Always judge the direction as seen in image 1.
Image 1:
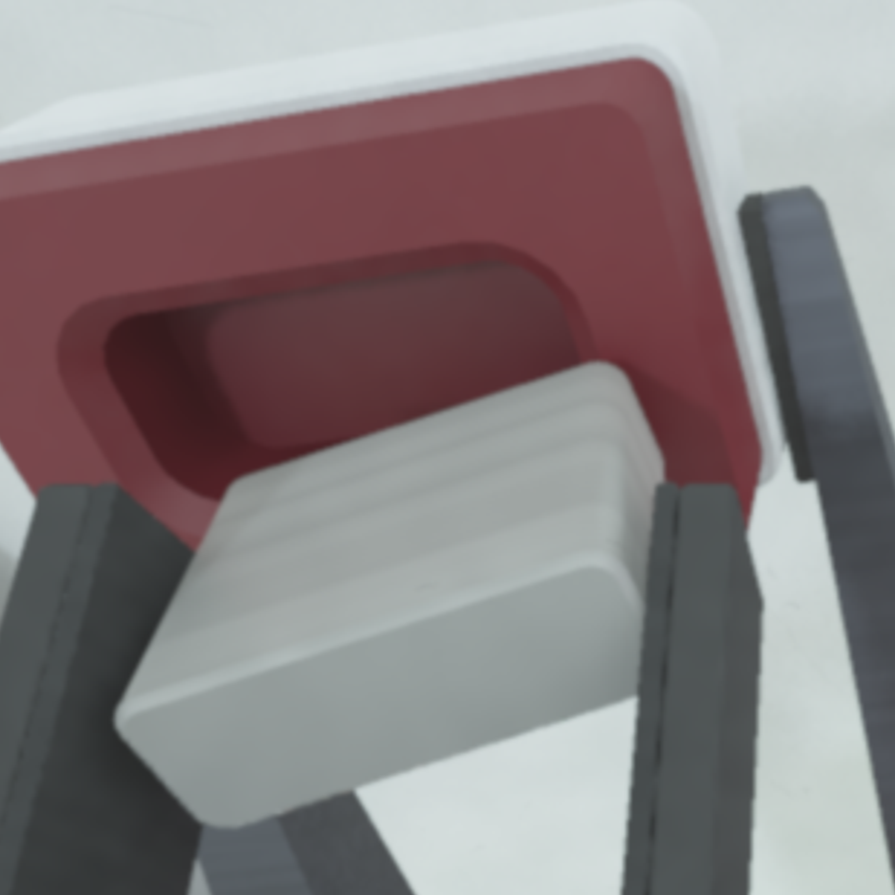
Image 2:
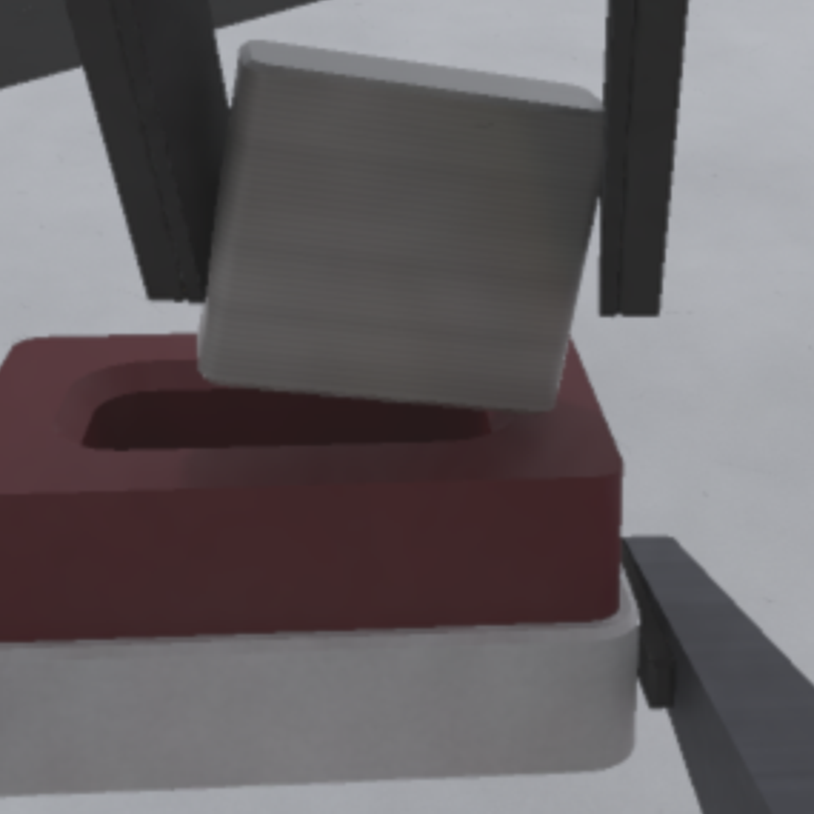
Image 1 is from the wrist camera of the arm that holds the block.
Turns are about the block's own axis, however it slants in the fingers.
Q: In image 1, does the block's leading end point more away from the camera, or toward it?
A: Away

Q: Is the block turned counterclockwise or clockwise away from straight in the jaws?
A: Counterclockwise
